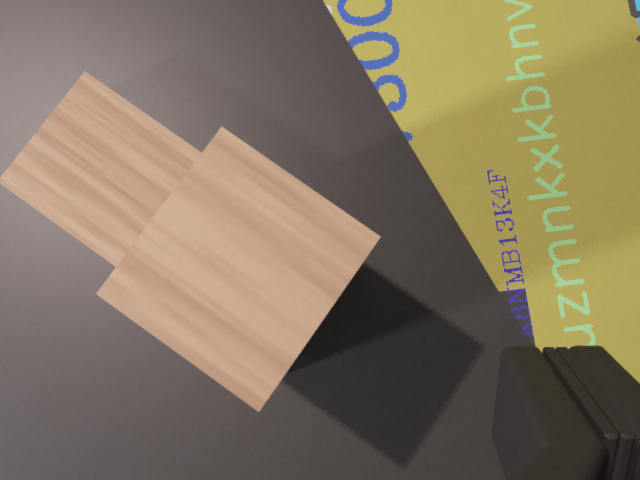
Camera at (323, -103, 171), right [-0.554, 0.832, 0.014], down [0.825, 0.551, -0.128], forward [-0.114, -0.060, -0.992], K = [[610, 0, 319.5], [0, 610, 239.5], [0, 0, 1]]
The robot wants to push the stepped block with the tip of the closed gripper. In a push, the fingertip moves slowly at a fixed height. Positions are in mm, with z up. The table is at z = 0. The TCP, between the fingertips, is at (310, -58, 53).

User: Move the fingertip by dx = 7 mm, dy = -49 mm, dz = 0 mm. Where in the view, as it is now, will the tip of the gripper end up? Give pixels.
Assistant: (311, 284)

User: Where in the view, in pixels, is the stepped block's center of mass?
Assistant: (219, 251)

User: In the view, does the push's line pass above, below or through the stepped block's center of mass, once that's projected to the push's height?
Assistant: Through it

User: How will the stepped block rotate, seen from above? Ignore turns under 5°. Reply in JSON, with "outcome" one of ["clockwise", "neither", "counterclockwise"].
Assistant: {"outcome": "neither"}
